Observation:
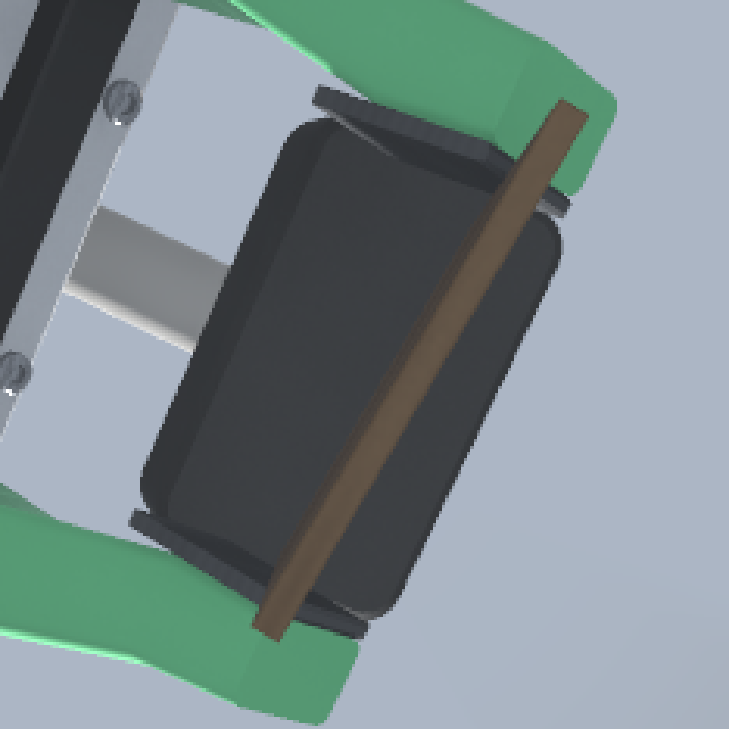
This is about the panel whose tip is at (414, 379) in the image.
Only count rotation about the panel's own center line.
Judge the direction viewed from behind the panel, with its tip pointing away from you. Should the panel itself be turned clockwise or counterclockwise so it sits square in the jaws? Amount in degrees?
6° clockwise
